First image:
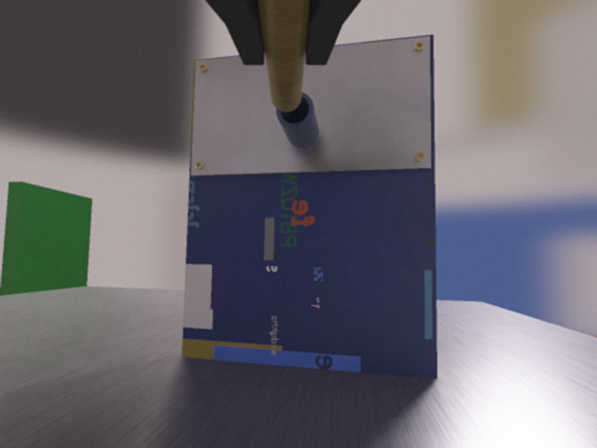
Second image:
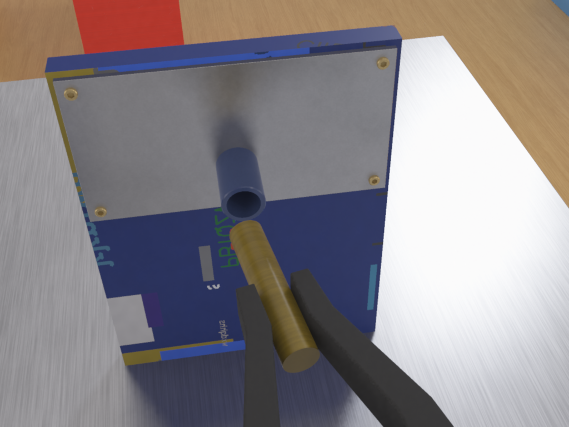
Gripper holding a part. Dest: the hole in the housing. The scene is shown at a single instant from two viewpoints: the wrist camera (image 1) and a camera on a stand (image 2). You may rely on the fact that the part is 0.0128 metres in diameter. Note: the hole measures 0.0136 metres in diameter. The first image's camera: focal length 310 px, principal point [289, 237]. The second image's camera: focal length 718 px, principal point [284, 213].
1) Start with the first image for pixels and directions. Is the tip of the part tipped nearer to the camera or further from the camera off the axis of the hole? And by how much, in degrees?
7° further
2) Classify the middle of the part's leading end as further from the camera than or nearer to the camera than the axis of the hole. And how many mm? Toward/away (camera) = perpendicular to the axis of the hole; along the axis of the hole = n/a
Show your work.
The first image: tip at [286, 96], hole at [294, 109]
The second image: tip at [245, 232], hole at [243, 204]
Let g be the gap along the axis, d the offset away from the first image's camera, and s the offset to the right in the first image
s ≈ -1.5 mm
In the first image it looks 5.9 mm out along the axis: 0.47 g + 0.88 d + 0.01 s = 5.9
In the second image it looks 10.6 mm out along the axis: 0.65 g - 0.73 d - 0.22 s = 10.6
Solving: g = 14.6 mm, d = -1.1 mm
Answer: 1.1 mm nearer
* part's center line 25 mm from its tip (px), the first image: [285, 62]
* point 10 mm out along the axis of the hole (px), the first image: [290, 98]
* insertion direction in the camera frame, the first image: [0.18, 0.07, 0.98]
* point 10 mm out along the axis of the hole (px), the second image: [246, 221]
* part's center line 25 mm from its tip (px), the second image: [266, 280]
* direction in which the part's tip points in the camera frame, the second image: [-0.33, -0.66, 0.67]
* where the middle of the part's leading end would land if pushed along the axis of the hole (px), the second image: [241, 208]
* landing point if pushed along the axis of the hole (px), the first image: [292, 112]
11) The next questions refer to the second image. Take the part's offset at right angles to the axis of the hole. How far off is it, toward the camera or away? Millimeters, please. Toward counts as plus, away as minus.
-1.5 mm
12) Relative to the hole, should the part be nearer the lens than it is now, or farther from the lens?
Nearer
